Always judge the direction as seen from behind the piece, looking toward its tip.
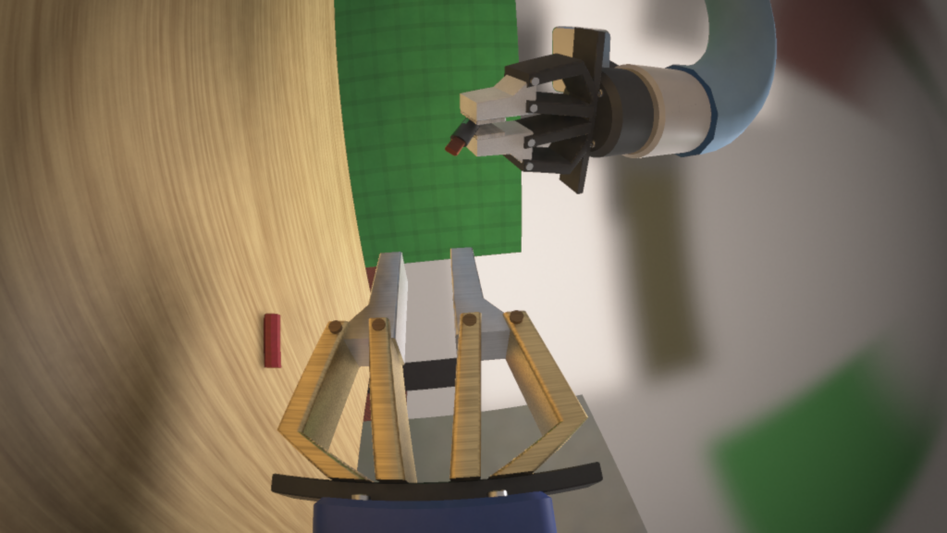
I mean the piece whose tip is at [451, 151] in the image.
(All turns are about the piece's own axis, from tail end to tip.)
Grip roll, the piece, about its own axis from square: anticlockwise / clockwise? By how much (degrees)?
30.1 degrees anticlockwise
